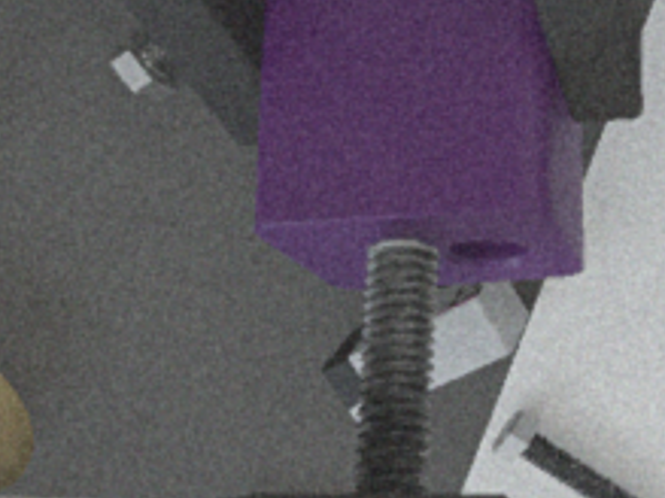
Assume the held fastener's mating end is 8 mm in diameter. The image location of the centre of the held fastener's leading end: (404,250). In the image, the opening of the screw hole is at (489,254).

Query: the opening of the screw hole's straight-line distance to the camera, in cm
13.5 cm

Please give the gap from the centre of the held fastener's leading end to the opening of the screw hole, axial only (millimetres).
1.9 mm

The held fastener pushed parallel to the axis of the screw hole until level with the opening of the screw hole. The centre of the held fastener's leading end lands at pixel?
(404,234)

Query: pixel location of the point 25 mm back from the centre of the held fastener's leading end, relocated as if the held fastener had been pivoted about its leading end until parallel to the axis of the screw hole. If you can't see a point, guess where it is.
(401,472)

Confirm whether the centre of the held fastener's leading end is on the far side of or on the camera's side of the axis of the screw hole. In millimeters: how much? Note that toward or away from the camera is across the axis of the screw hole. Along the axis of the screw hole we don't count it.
camera's side, 6.8 mm

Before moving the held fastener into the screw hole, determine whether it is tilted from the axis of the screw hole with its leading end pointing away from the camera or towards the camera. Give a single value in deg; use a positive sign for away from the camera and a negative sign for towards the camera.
3

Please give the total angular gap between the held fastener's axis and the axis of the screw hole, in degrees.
4°
